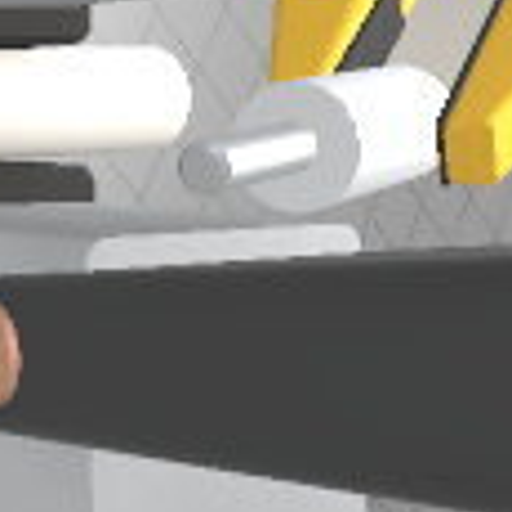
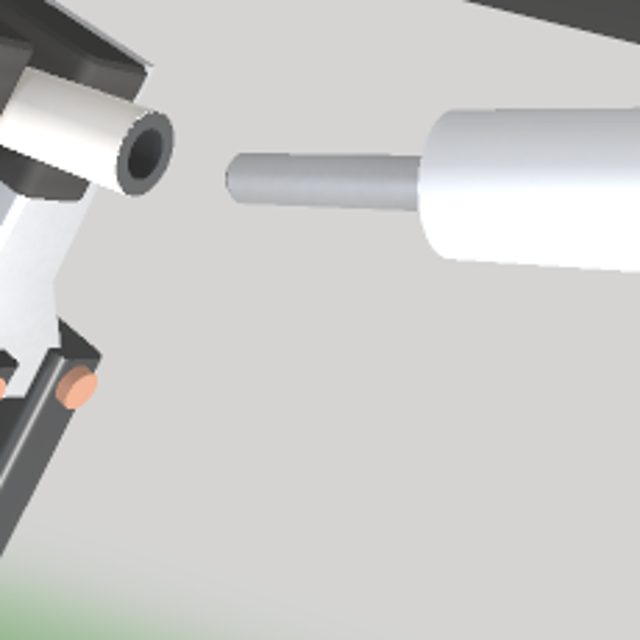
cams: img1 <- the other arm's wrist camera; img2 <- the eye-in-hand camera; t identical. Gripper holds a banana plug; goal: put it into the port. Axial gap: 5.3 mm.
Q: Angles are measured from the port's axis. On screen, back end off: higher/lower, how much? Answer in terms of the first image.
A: Higher, 3°
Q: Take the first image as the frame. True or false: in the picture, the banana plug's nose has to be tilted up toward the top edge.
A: True
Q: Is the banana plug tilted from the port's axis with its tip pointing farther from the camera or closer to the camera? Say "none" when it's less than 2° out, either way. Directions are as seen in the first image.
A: Closer
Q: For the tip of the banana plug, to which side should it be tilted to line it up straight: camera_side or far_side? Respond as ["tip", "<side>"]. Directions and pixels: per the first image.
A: ["tip", "far_side"]
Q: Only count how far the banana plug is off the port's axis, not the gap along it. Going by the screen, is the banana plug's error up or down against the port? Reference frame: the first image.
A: The error is down on the screen.
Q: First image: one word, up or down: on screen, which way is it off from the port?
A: down
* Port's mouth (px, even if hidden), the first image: (148, 98)
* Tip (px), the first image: (201, 169)
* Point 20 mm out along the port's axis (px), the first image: (326, 89)
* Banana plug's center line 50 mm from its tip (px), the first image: (417, 117)
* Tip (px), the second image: (235, 178)
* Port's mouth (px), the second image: (145, 154)
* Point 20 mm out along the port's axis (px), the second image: (368, 237)
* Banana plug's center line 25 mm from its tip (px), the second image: (555, 187)
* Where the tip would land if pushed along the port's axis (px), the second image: (181, 158)
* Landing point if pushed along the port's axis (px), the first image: (150, 173)
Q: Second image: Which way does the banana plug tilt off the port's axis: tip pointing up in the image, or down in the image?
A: Down
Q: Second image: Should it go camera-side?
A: Yes.
